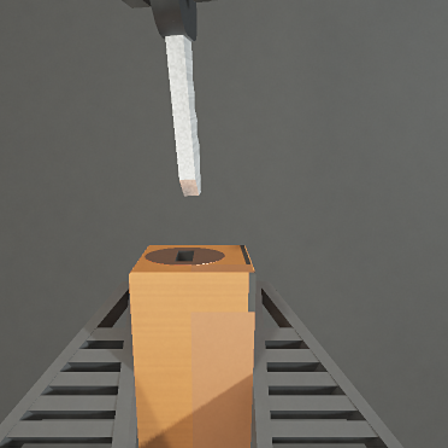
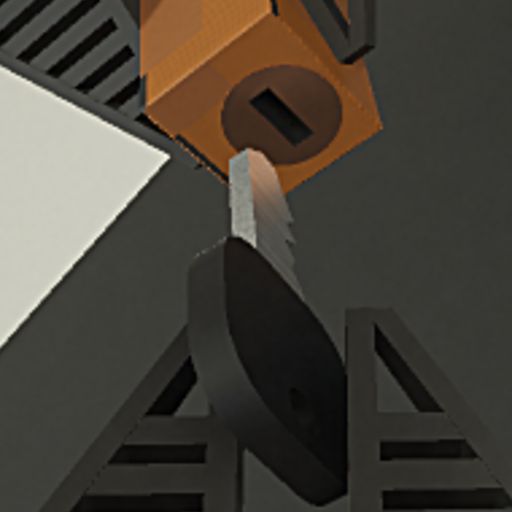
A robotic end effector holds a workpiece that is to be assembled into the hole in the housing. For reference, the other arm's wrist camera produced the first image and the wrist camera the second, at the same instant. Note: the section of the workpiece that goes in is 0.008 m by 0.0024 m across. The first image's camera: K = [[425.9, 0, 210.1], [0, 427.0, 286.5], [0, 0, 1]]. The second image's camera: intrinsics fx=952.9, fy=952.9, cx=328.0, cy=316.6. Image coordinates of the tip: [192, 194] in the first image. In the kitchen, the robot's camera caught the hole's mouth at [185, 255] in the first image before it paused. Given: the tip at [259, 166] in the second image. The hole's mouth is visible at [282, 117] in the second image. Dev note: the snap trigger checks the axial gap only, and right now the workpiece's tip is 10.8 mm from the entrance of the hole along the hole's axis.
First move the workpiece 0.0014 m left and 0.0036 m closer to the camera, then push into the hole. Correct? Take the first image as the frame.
No. That move goes the wrong way. Tilt the workpiece's rear end 4° right and 7° farther from the camera, pivoting on its tip. Turn it 6° counterclockwise, as seen from its rear end. Shift the workpiece 0.0014 m left and 0.0036 m farther from the camera. Then slide it straight in.
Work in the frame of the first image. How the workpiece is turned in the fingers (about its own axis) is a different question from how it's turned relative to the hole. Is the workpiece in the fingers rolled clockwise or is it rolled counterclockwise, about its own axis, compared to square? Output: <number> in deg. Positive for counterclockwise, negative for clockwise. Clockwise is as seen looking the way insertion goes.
31
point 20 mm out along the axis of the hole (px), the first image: [182, 133]
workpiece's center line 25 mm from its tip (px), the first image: [176, 8]
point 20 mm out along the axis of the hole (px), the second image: [300, 236]
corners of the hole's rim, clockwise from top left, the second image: [248, 101], [268, 86], [314, 133], [295, 146]
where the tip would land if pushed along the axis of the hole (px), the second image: [251, 106]
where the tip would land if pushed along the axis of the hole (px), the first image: [193, 260]
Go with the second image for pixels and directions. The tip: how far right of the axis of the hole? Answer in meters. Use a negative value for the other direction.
-0.0033
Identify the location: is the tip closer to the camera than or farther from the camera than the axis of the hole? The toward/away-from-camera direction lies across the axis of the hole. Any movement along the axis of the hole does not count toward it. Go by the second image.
closer
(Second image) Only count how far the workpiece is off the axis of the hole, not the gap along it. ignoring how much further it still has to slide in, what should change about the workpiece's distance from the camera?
make it farther
